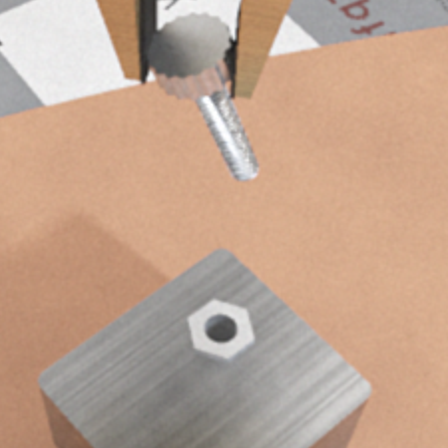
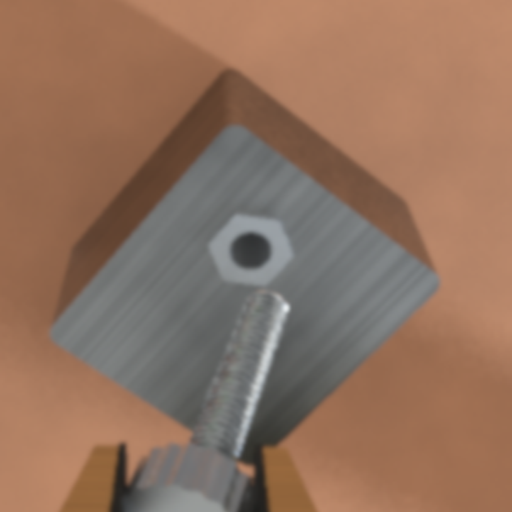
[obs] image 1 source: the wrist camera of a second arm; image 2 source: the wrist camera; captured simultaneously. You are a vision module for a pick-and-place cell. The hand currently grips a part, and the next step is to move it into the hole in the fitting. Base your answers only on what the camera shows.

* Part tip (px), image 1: (244, 169)
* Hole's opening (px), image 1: (220, 328)
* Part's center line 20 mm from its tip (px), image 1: (217, 108)
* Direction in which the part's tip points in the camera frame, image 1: [0.27, 0.31, 0.91]
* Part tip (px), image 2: (267, 306)
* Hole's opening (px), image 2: (250, 251)
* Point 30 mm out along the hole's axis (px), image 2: (259, 345)
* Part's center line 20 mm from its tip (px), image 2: (227, 411)
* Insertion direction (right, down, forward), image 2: [-0.01, -0.40, 0.92]
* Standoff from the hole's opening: 40 mm
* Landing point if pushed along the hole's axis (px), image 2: (254, 186)
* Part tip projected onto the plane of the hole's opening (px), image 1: (231, 282)
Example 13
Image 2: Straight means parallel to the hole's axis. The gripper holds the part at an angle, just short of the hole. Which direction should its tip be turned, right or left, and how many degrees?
Left, 18 degrees
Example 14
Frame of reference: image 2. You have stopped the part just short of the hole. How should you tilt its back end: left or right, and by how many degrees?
Right, 18°
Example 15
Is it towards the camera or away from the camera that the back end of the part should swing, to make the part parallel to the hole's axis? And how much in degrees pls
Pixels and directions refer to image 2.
Towards, 7°
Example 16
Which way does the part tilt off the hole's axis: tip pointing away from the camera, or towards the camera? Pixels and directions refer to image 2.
Towards
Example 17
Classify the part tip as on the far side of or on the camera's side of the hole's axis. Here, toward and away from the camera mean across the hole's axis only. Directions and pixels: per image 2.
Camera's side
